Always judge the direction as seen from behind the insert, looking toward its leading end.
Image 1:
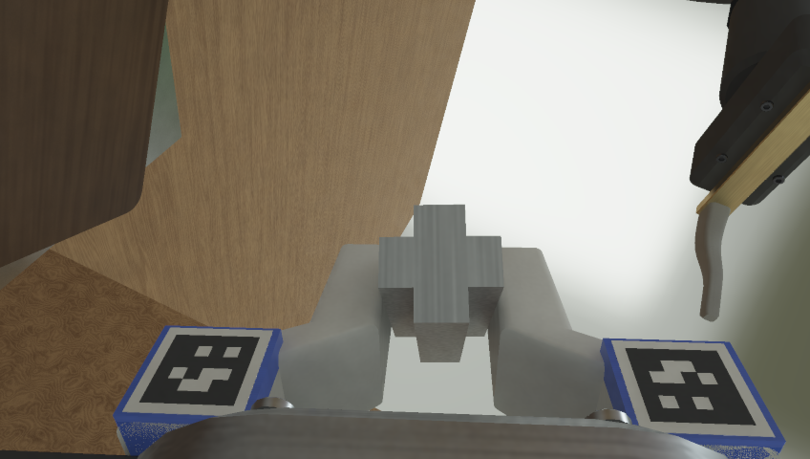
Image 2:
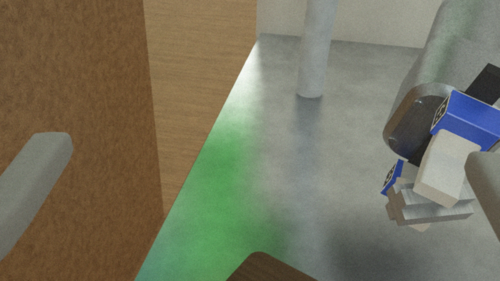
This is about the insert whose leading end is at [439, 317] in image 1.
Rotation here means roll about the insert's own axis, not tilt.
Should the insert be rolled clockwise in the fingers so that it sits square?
Yes
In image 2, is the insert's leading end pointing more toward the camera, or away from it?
Toward
